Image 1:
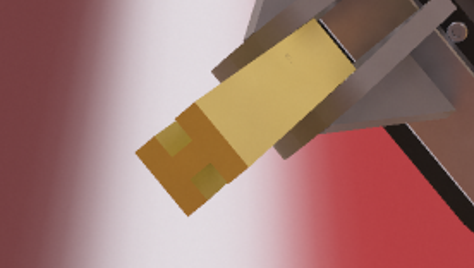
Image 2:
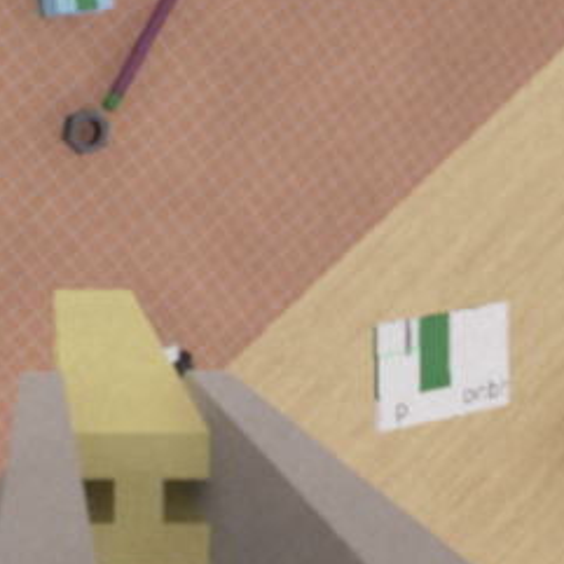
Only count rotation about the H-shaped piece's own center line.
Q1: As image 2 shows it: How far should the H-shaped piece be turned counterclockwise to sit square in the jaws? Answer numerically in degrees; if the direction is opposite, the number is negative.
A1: 0
